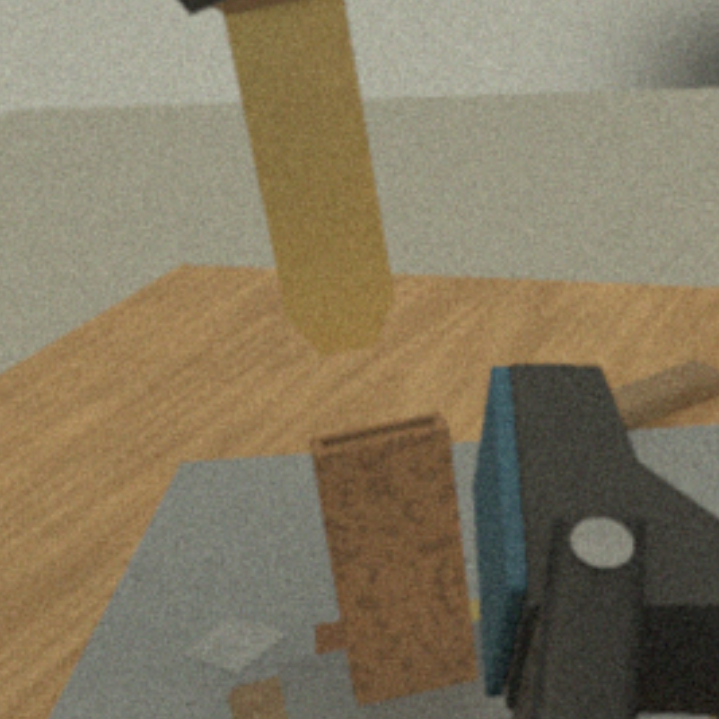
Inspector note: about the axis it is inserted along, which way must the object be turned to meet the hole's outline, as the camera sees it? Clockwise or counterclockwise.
counterclockwise

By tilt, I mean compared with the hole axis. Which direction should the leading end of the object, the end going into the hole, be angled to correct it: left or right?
left

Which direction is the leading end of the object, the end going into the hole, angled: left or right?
right

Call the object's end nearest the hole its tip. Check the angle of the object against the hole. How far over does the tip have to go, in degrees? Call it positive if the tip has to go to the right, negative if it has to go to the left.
-2°

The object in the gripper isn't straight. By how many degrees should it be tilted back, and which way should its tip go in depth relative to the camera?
3°, tip away from the camera

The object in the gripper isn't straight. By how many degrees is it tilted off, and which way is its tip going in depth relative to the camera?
3°, tip toward the camera

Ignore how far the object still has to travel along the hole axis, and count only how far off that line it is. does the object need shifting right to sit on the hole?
yes

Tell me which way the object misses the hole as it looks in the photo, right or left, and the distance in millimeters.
Left, 2.9 millimeters

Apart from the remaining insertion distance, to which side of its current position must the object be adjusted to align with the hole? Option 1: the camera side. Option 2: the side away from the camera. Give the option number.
1
